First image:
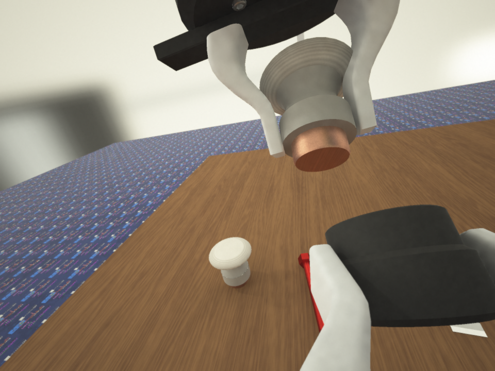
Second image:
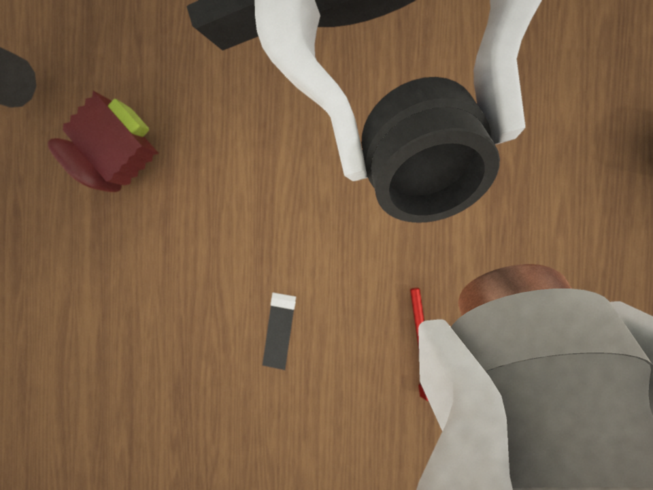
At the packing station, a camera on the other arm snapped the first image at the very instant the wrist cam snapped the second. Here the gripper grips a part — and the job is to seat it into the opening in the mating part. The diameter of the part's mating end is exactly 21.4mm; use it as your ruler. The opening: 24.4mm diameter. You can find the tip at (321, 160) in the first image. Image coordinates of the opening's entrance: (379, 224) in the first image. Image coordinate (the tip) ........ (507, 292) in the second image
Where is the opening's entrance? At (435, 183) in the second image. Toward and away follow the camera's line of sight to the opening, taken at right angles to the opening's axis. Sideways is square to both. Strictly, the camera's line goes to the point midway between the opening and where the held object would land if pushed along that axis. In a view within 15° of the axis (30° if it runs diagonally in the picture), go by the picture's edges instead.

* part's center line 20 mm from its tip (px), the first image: (313, 119)
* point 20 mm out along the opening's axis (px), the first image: (358, 166)
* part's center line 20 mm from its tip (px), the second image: (549, 387)
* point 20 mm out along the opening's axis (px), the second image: (458, 243)
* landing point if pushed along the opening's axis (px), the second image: (466, 200)
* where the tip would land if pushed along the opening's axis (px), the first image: (342, 234)
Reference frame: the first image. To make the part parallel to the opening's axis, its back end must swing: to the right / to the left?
left
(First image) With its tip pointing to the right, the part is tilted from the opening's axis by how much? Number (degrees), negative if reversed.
-4
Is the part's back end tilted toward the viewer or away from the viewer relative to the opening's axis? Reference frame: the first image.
toward
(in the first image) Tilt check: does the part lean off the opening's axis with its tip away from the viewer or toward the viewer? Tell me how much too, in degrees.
3° away
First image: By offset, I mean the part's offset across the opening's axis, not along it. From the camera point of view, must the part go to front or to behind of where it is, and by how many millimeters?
To front, 4.9 mm
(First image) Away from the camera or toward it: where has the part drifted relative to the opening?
Away from it
